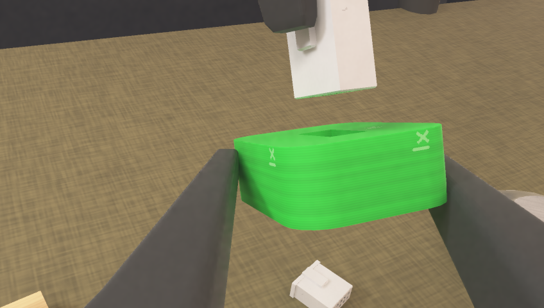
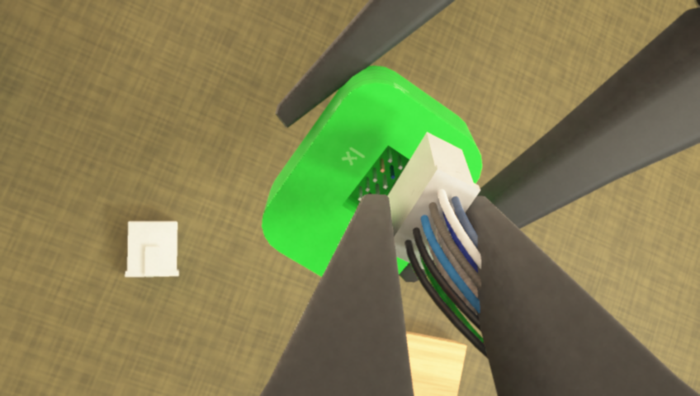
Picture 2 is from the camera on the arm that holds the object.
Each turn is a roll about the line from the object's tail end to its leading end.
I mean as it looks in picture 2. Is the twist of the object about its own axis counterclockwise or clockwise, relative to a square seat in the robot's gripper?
clockwise
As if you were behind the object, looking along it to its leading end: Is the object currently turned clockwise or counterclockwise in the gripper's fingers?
clockwise
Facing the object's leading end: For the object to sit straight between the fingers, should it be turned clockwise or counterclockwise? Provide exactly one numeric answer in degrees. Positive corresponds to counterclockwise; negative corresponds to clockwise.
-27
